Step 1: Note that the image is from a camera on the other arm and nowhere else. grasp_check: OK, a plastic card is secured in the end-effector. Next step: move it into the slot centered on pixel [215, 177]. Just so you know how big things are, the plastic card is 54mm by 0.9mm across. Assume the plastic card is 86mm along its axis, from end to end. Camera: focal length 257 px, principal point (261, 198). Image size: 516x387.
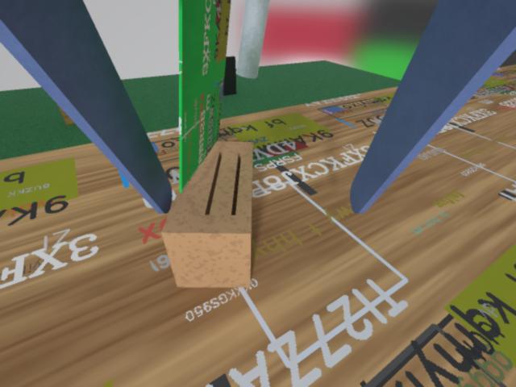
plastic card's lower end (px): (202, 160)
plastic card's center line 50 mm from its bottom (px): (209, 35)
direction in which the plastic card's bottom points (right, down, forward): [-0.18, 0.79, 0.58]
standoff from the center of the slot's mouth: 10 mm
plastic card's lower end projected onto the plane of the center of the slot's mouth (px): (204, 179)
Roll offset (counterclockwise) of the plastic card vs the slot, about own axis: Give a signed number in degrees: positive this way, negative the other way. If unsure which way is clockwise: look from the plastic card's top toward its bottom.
-8
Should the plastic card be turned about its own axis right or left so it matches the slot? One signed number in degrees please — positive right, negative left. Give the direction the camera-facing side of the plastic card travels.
8
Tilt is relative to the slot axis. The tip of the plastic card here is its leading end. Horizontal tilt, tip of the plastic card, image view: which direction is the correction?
Right
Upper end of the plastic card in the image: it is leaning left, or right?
right
